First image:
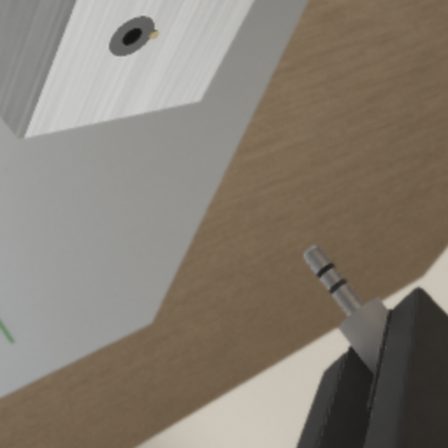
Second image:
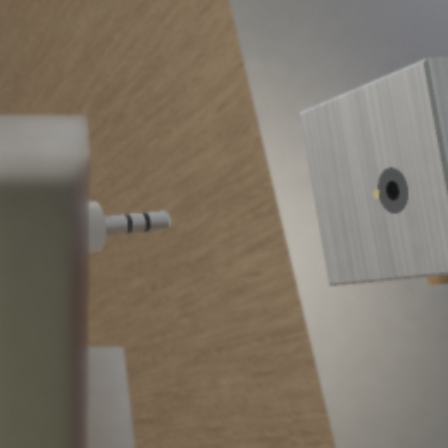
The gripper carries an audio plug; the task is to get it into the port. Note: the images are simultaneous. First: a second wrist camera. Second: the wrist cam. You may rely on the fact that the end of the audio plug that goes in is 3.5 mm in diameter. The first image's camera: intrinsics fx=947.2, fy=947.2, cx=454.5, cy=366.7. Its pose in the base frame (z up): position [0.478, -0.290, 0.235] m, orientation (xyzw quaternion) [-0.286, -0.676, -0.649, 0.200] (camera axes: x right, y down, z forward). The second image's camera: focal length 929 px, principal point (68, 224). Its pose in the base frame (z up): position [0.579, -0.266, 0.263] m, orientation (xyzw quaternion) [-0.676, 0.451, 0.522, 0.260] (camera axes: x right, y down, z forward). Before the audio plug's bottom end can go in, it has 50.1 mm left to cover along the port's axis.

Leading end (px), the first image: (310, 250)
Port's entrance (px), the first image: (132, 36)
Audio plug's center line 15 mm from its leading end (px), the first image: (362, 318)
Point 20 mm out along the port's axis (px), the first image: (202, 120)
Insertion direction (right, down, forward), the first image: [-0.64, -0.76, 0.08]
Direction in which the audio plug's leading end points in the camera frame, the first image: [-0.61, -0.79, 0.07]
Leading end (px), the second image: (167, 220)
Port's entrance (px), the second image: (392, 190)
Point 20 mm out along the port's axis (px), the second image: (307, 201)
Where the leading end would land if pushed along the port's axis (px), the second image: (393, 190)
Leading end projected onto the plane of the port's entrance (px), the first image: (131, 36)
